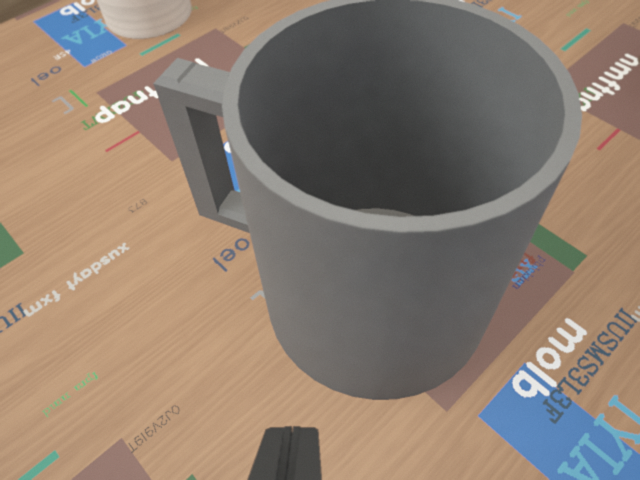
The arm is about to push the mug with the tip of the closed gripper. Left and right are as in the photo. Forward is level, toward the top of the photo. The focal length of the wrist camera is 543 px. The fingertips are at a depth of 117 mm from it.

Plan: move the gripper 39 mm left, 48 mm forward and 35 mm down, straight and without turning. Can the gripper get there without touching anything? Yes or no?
Yes

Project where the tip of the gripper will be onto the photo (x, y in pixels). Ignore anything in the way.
[183, 313]

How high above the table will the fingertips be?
20 mm
